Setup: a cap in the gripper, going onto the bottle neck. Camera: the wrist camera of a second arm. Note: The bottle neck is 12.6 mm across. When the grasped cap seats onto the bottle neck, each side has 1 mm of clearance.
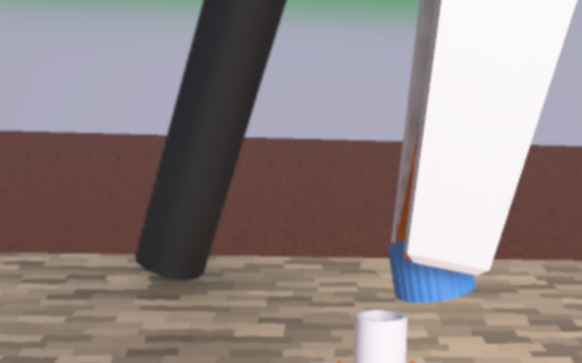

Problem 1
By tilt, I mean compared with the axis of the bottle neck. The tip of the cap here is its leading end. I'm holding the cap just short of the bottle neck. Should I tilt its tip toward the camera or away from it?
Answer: Toward the camera.

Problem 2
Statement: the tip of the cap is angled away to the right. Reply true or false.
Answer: true

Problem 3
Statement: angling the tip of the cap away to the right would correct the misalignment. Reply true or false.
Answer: false

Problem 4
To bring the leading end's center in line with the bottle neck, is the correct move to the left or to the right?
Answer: left
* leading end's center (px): [434, 290]
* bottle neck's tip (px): [381, 315]
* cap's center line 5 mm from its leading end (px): [431, 270]
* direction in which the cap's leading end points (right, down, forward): [0.16, 0.97, 0.16]
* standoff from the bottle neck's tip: 6.5 mm
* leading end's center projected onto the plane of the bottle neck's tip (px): [433, 316]
